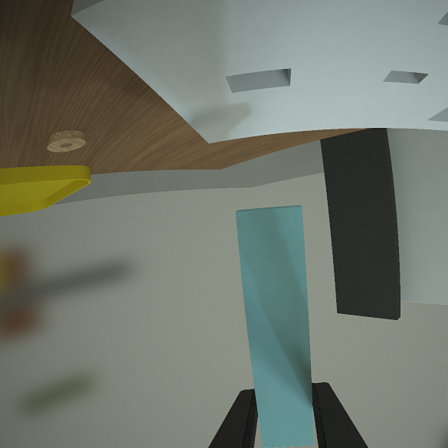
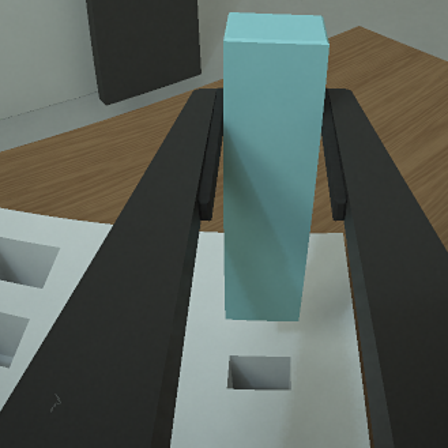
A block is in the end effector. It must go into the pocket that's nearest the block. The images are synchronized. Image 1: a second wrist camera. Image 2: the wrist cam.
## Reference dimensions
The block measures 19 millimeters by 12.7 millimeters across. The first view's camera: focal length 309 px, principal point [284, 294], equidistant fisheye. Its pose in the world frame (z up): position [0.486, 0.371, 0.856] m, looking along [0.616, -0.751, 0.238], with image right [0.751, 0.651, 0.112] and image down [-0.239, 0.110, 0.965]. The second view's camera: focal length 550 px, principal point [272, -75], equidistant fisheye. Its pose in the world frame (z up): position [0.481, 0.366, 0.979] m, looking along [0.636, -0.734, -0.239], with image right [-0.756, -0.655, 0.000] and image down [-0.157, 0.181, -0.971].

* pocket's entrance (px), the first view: [259, 80]
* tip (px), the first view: [269, 208]
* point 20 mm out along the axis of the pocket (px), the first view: [266, 136]
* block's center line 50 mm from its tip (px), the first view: [281, 359]
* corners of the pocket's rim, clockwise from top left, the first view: [225, 76], [291, 68], [290, 85], [232, 93]
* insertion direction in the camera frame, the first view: [-0.11, -0.96, -0.24]
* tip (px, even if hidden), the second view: [262, 303]
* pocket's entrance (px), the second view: [259, 372]
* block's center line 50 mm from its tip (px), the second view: [269, 168]
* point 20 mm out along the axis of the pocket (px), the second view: [258, 342]
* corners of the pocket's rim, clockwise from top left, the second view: [229, 355], [290, 356], [291, 390], [226, 388]
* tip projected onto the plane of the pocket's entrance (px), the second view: [263, 376]
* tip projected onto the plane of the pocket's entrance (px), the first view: [254, 79]
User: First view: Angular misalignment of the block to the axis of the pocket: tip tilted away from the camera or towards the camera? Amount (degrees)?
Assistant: 0°
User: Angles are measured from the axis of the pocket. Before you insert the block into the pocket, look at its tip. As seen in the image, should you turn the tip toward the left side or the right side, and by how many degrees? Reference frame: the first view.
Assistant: The left side, 2 degrees
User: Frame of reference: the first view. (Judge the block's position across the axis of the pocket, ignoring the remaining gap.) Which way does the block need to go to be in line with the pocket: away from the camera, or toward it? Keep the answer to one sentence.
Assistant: It needs to go away from the camera.
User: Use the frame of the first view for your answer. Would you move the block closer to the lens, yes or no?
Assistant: No
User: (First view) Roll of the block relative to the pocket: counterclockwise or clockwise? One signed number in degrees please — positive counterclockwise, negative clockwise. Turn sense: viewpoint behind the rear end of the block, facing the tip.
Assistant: 1
